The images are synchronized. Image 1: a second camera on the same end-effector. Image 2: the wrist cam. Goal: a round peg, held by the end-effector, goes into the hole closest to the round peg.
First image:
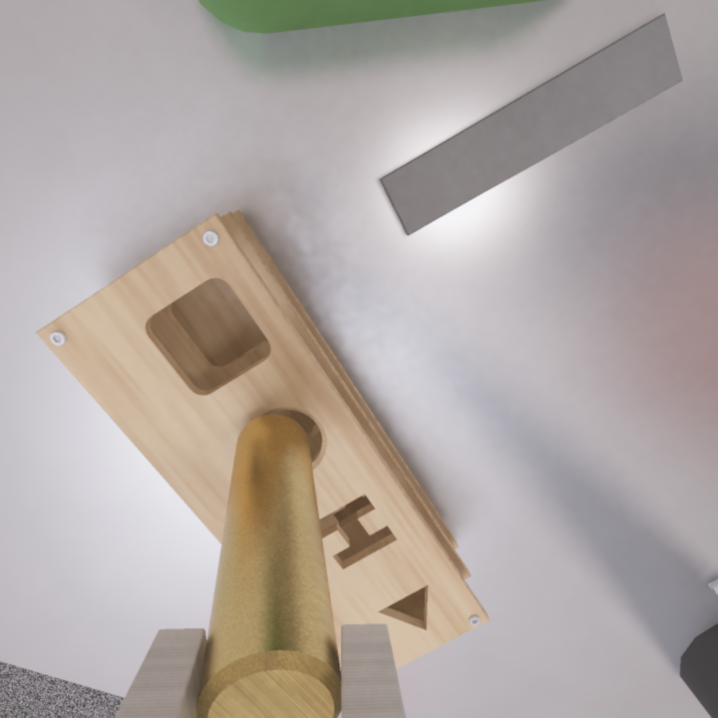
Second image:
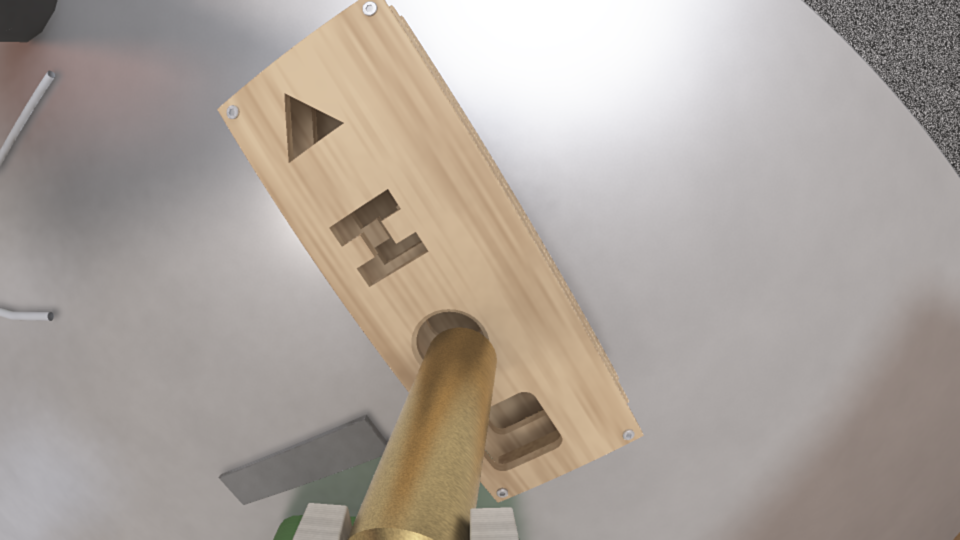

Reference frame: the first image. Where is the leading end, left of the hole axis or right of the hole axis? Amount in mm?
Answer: left, 5.1 mm
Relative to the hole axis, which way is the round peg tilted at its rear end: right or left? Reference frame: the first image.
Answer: right
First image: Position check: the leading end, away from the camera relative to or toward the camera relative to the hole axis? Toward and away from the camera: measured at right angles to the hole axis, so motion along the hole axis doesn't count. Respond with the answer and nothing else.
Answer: toward
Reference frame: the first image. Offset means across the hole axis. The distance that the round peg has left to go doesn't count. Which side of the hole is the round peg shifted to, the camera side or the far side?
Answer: The camera side, 1.5 mm.
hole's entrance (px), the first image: [287, 443]
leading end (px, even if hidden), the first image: [273, 444]
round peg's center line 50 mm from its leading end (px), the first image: [272, 533]
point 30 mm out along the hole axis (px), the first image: [282, 488]
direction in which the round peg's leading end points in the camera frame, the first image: [-0.15, -0.33, 0.93]
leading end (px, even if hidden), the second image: [462, 357]
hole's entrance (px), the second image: [450, 345]
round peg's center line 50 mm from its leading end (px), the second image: [439, 438]
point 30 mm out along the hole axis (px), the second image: [443, 387]
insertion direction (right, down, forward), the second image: [0.02, -0.31, 0.95]
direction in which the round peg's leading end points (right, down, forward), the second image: [0.10, -0.30, 0.95]
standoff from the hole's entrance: 4.8 mm
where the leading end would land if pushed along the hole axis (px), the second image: [463, 351]
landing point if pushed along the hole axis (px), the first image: [274, 438]
